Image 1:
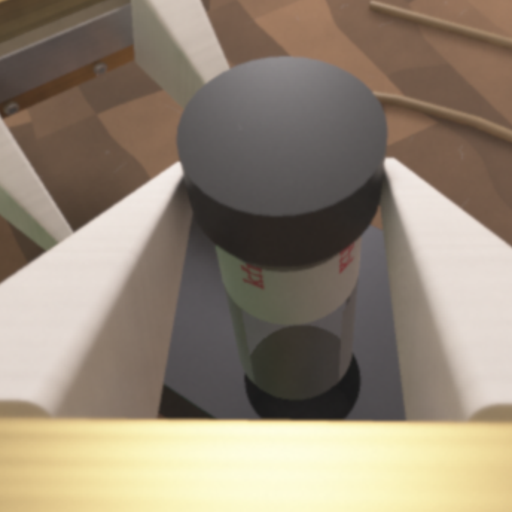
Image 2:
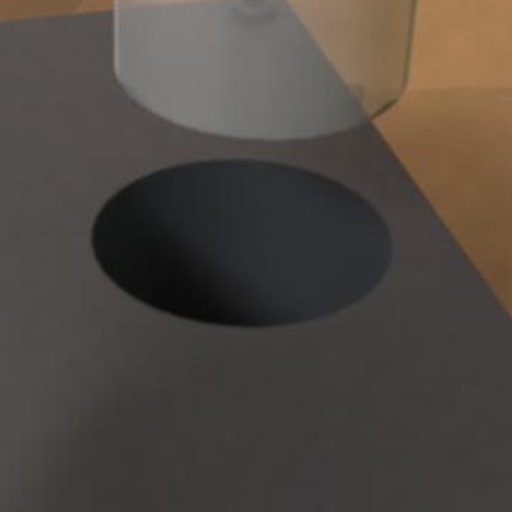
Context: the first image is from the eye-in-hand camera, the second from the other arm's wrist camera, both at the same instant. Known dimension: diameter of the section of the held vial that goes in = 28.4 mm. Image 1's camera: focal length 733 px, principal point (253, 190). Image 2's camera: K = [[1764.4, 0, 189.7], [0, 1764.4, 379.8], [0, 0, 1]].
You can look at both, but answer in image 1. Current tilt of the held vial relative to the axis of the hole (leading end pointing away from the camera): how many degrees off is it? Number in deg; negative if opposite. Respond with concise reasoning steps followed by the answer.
If it were straight, the held vial would be seen about 25° from end-on
It's seen about 25° from end-on
Its tail end leans 25 - 25 = 0°
Answer: 0
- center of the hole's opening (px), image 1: (302, 377)
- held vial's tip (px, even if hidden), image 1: (295, 345)
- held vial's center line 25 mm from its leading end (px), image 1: (291, 297)
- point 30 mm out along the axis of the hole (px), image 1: (299, 327)
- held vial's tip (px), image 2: (261, 73)
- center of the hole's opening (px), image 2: (241, 237)
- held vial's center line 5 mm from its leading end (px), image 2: (263, 26)
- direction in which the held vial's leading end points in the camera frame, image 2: [-0.03, 0.79, 0.62]
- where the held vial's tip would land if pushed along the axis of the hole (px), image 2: (251, 243)
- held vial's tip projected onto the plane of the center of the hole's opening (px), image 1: (297, 377)
